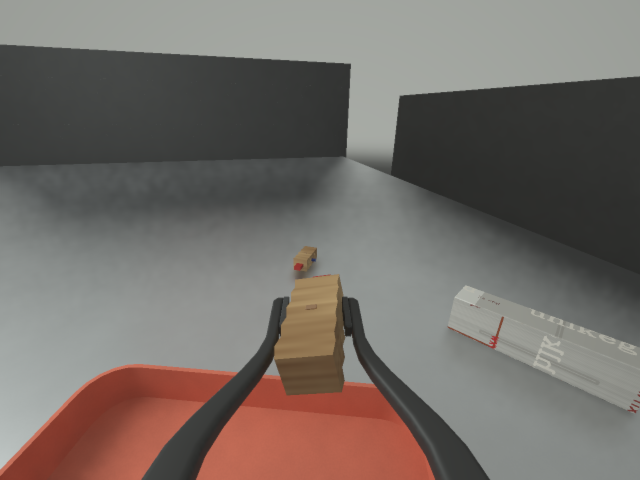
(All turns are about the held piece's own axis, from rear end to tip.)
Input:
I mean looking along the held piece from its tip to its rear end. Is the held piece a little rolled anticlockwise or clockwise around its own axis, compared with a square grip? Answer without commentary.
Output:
Clockwise

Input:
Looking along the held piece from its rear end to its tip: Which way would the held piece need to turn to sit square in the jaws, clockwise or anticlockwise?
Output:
Clockwise

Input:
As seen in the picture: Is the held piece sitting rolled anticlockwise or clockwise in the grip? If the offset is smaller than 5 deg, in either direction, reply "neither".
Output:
Anticlockwise

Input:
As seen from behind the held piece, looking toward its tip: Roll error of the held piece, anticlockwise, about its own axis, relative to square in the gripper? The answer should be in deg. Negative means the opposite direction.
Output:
12
